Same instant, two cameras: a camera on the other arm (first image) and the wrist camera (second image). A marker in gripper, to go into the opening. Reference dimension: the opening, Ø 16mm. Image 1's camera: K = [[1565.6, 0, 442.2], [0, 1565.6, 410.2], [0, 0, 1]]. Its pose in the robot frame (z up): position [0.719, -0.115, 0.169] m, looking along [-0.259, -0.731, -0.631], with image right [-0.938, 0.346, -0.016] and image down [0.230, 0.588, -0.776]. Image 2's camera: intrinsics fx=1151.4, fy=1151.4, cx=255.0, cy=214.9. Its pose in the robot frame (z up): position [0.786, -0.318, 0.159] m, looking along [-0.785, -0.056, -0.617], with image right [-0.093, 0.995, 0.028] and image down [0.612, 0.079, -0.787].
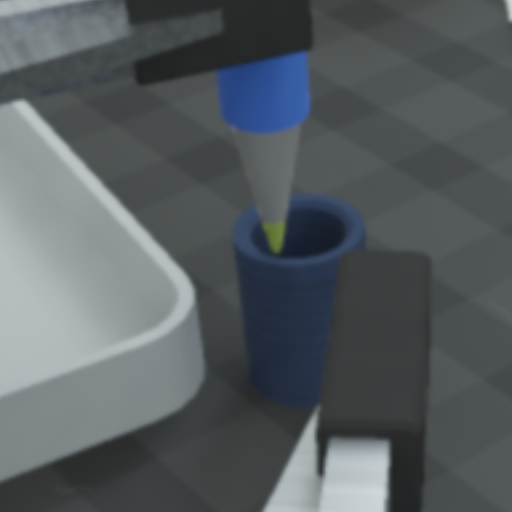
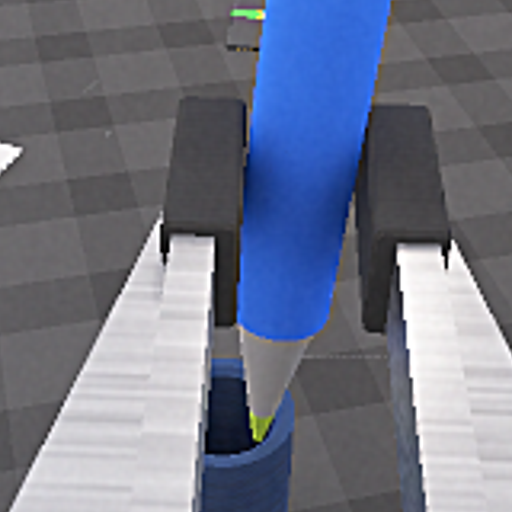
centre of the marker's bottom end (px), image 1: [276, 250]
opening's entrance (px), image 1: [298, 228]
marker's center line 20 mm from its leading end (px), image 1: [267, 145]
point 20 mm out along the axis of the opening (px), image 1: [289, 120]
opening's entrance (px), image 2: [222, 409]
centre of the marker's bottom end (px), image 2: [257, 437]
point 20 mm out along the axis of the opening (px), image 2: [223, 312]
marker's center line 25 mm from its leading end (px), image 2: [277, 314]
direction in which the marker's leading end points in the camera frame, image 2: [-0.10, 0.78, 0.62]
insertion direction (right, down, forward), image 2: [-0.03, 0.79, 0.62]
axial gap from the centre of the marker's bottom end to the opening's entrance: 0.6 mm
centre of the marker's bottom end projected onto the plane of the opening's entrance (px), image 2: [257, 440]
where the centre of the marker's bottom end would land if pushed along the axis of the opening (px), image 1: [276, 253]
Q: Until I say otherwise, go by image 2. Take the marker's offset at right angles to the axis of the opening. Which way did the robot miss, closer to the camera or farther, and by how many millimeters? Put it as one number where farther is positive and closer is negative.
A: -5.8 mm
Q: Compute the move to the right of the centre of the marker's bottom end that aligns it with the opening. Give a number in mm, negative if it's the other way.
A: -5.4
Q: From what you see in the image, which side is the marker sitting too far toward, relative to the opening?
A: The right
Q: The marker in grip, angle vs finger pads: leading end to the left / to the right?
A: left
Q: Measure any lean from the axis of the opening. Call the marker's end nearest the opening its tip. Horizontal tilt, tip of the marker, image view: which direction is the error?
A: Left
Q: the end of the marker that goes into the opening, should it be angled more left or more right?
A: right
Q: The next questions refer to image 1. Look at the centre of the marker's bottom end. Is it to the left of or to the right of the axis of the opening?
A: left
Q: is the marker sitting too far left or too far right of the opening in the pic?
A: too far left
